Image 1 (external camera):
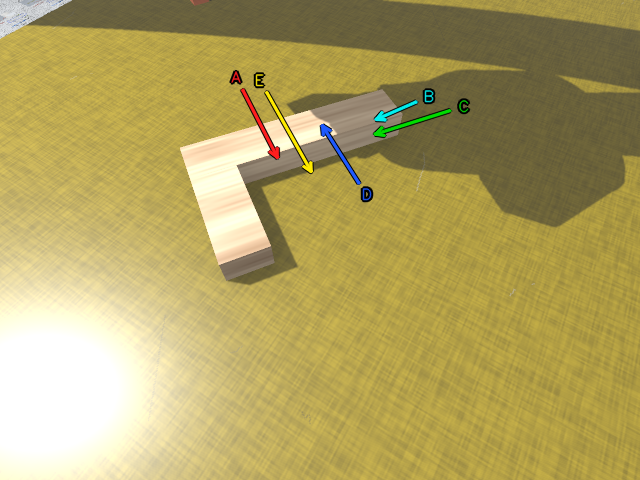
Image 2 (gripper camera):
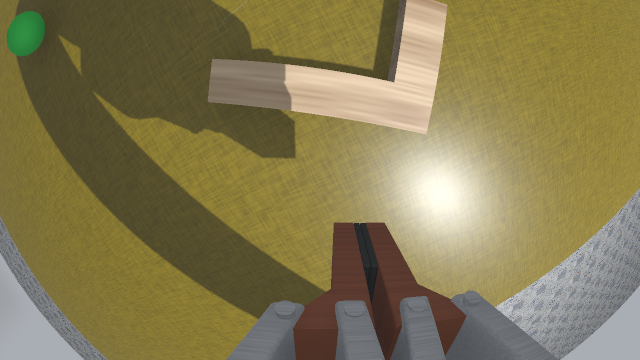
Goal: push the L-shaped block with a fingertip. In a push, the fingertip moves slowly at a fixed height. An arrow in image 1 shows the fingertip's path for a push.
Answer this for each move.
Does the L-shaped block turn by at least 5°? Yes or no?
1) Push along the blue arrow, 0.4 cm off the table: Yes
